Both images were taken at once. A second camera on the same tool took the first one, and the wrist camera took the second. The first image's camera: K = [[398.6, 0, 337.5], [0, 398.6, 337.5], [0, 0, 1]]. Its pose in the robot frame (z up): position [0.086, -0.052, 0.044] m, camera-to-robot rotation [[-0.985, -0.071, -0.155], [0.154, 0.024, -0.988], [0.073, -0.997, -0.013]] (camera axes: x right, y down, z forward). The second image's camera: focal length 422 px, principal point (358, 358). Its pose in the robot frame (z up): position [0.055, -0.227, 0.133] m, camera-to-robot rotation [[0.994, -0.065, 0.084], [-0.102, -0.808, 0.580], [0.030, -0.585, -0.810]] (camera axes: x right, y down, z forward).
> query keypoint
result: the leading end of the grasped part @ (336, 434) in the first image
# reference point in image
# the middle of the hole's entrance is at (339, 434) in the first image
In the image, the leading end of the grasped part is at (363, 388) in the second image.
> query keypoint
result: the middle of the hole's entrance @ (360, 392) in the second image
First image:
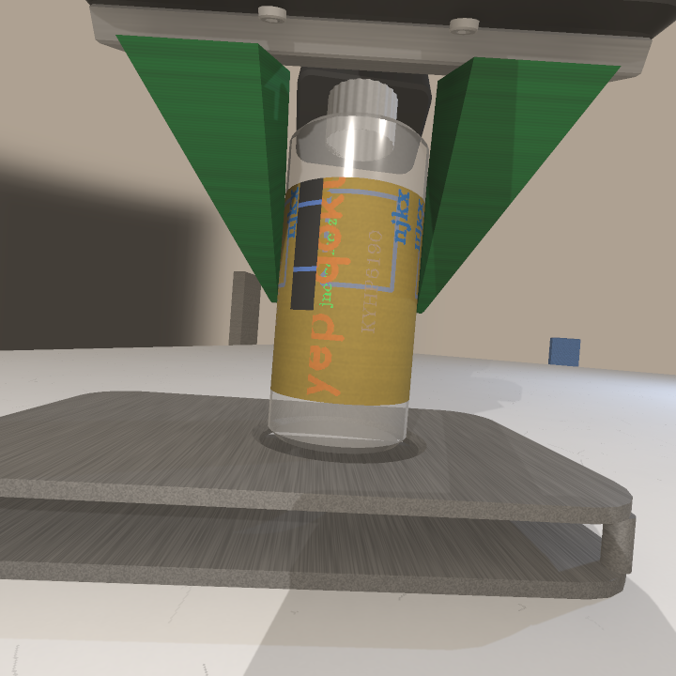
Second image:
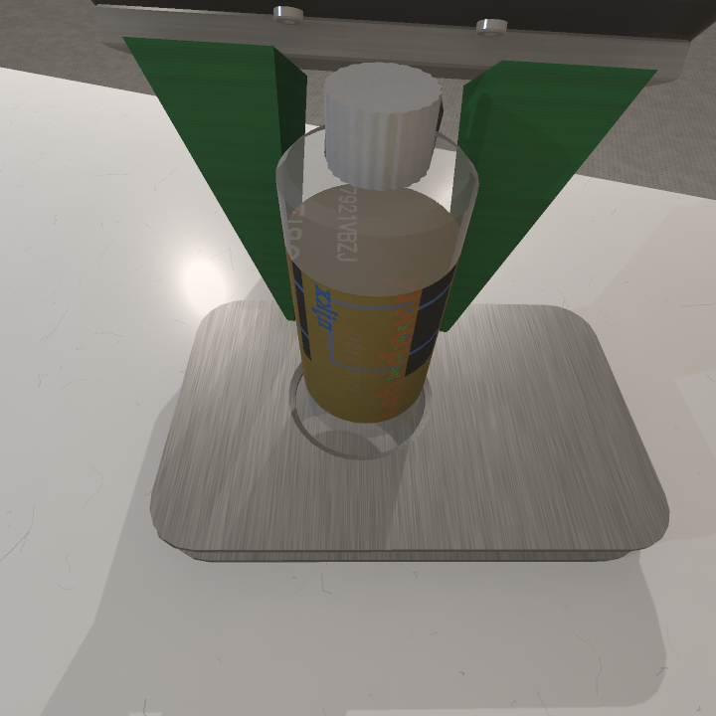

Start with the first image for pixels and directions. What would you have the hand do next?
It's lined up and straight, so guide it straight in.
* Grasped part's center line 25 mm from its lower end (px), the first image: (343, 341)
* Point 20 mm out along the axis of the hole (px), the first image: (344, 360)
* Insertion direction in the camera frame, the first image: [-0.07, 1.00, 0.01]
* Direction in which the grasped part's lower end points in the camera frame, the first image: [-0.08, 1.00, 0.01]
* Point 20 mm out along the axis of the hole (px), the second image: (363, 355)
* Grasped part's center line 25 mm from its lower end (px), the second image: (366, 341)
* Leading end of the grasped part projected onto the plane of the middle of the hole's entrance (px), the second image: (363, 389)
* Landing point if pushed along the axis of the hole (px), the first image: (336, 435)
